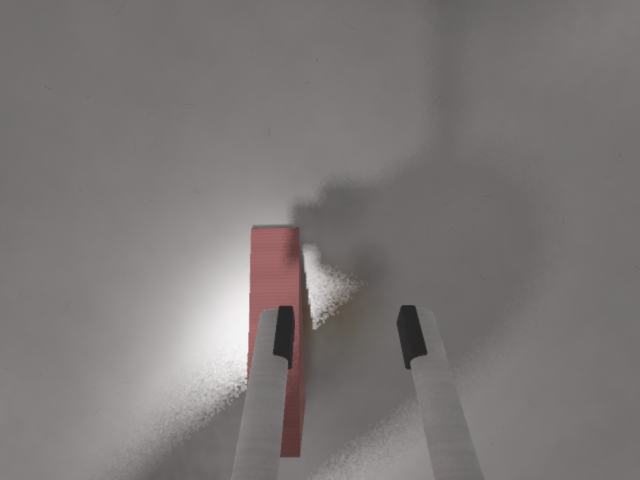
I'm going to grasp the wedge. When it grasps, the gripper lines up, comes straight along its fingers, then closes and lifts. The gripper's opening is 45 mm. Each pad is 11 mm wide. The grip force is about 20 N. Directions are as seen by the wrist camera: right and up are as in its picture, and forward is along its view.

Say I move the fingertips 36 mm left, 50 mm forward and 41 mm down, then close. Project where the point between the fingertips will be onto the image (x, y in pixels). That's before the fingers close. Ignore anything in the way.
(278, 361)

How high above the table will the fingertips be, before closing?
13 mm

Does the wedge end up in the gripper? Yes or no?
Yes

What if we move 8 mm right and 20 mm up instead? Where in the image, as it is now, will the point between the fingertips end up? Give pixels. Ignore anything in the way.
(365, 269)

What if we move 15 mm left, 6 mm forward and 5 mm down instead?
(311, 322)

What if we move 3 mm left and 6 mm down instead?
(340, 327)

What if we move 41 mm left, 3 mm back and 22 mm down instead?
(250, 367)

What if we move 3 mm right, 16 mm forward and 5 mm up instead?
(349, 295)
